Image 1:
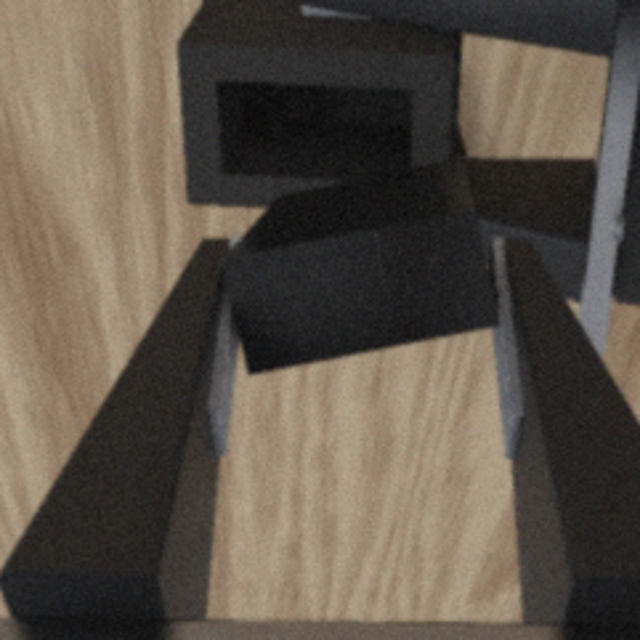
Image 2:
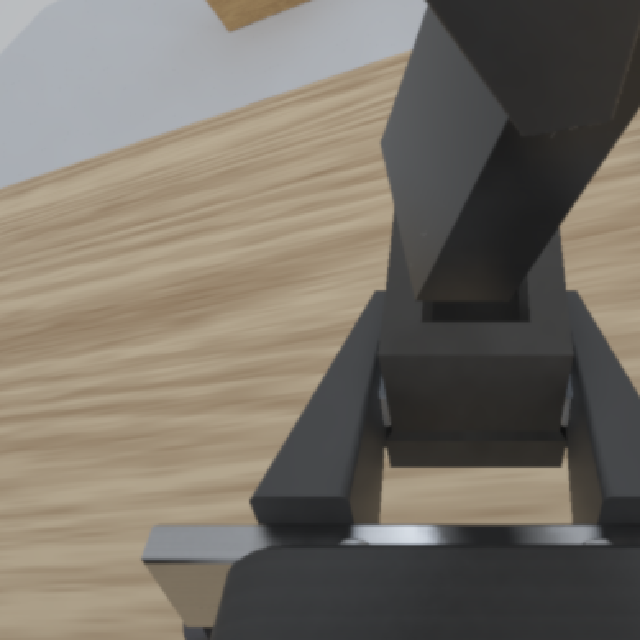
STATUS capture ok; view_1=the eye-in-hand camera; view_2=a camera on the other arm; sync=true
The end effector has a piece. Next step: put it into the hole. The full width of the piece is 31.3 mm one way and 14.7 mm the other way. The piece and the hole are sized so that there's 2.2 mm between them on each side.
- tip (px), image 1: [377, 219]
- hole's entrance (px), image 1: [314, 133]
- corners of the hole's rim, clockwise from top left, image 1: [216, 80], [413, 89], [410, 184], [221, 174]
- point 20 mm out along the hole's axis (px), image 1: [299, 184]
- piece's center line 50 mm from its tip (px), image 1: [362, 283]
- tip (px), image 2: [441, 218]
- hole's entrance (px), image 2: [475, 247]
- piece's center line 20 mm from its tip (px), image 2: [487, 123]
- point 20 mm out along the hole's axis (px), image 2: [475, 167]
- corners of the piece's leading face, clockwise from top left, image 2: [380, 143], [462, 151], [508, 301], [415, 300]
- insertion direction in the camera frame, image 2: [0.00, 0.65, 0.76]
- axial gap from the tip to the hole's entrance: 21.1 mm
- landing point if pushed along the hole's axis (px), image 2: [445, 302]
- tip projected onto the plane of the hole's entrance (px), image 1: [386, 163]
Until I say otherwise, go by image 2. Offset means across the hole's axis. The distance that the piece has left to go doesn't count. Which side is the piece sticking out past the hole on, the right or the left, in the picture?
left
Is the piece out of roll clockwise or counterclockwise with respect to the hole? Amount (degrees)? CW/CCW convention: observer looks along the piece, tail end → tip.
counterclockwise, 15 deg
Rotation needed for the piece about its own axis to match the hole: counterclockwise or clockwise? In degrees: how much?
clockwise, 15 deg
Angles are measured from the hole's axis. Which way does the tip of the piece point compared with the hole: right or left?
Left
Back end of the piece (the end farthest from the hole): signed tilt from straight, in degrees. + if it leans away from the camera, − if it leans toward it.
-2°
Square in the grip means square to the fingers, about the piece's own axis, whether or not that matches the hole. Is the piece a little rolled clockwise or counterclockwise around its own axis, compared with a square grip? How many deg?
counterclockwise, 13 deg
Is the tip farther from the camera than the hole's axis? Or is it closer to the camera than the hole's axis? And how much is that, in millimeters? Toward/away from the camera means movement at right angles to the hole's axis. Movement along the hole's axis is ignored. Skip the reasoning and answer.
closer, 13.2 mm
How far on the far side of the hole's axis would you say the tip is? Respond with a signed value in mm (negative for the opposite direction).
-13.2
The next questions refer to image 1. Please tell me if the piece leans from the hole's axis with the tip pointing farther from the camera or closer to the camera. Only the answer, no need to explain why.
farther
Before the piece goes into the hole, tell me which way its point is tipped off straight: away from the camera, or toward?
Away
